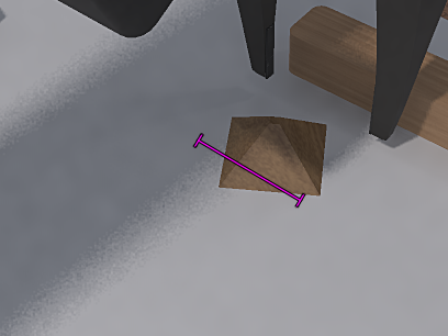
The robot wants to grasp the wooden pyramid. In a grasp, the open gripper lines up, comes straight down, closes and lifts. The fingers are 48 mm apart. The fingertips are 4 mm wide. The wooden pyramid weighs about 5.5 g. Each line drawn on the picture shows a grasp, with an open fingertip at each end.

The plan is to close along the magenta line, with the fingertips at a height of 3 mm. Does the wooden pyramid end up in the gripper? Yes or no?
No
